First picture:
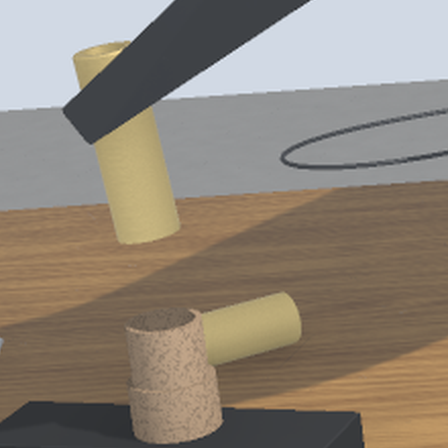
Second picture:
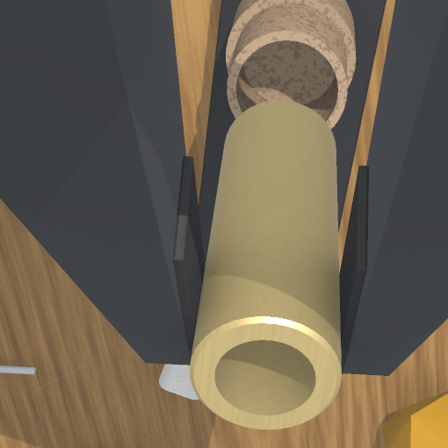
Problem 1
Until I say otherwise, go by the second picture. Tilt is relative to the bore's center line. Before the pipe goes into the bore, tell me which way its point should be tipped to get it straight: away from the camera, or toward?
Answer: Away
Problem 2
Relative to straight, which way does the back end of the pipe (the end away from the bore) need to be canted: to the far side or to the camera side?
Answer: Camera side
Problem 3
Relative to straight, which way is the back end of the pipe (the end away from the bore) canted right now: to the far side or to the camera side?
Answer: Far side
